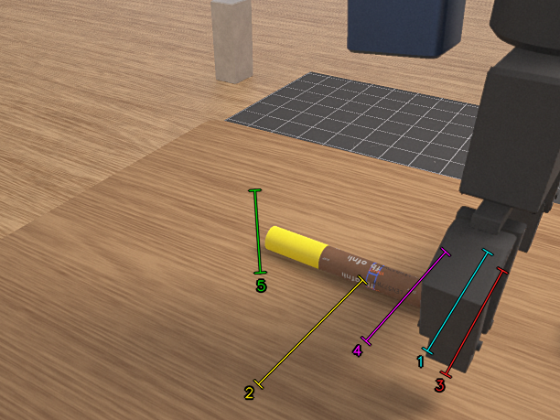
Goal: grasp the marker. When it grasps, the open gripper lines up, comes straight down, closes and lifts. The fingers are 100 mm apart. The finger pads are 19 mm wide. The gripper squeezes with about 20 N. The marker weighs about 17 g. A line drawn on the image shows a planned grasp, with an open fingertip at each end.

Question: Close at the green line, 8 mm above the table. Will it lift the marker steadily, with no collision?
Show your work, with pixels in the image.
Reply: Open fingertips: [254, 190] and [260, 272]
Way in: clear.
The fingers overlap it by 8 mm from their tips.
They only catch its edge, so the first finger pushes it aside.
Answer: No
